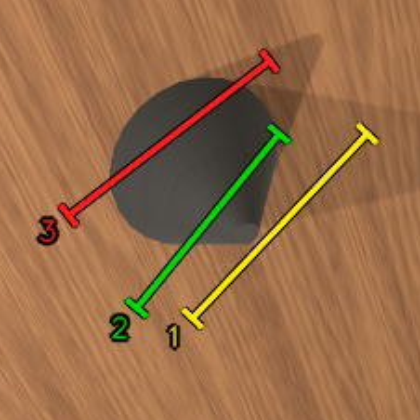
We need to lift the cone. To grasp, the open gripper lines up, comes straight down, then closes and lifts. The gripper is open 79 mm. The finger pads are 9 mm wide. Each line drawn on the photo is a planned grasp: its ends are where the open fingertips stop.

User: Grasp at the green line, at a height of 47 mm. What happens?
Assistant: It's held firmly, and lifts cleanly.
